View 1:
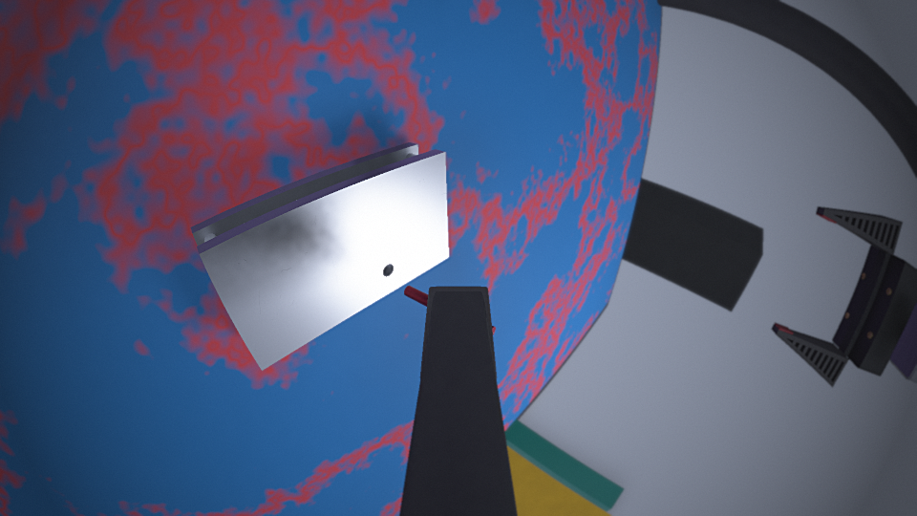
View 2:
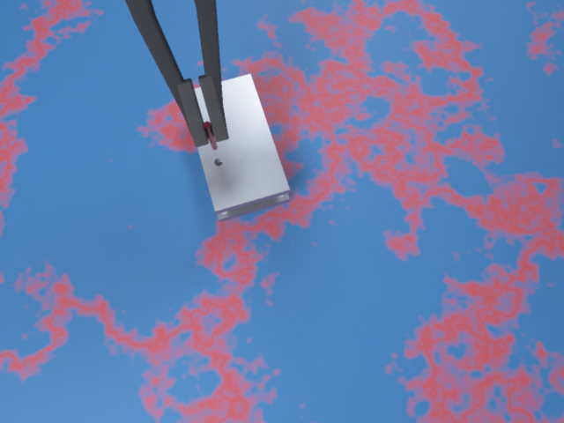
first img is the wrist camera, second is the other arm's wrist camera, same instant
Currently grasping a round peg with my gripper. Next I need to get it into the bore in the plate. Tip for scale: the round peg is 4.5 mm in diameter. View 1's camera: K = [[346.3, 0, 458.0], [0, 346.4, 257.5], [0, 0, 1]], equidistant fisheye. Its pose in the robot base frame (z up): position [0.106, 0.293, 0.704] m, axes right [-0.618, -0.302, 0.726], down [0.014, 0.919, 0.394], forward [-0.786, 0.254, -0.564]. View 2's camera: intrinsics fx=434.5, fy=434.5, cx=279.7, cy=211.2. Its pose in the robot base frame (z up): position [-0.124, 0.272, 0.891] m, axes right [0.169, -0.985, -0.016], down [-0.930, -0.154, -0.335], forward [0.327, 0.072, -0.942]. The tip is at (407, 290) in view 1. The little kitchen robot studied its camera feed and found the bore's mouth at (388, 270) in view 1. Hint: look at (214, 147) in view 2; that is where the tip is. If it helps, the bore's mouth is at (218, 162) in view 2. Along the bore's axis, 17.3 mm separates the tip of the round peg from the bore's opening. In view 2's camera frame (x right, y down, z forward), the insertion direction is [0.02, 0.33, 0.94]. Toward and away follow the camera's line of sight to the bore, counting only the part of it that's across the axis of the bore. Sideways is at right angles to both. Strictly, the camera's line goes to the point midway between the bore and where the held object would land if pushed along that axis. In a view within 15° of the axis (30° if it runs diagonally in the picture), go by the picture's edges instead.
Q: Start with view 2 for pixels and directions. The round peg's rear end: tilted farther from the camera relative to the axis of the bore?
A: No
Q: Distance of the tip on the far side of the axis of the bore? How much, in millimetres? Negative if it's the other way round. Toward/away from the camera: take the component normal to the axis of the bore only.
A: 3.2
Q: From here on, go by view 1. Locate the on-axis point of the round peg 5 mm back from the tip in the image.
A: (417, 295)
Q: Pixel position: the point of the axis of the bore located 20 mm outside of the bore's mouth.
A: (418, 291)
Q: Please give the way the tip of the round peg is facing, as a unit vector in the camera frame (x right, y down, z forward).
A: [-0.81, -0.33, 0.48]
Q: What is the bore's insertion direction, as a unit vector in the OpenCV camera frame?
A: [-0.73, -0.39, 0.56]
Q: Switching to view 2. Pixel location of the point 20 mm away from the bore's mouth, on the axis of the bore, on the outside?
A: (214, 149)
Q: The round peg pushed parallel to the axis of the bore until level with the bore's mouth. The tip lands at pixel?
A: (218, 158)
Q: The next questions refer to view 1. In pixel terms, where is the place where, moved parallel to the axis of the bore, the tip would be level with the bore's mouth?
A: (382, 272)
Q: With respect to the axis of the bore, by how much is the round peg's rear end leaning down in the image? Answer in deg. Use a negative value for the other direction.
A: -7
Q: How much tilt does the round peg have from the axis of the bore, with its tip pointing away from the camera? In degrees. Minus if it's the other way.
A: -4
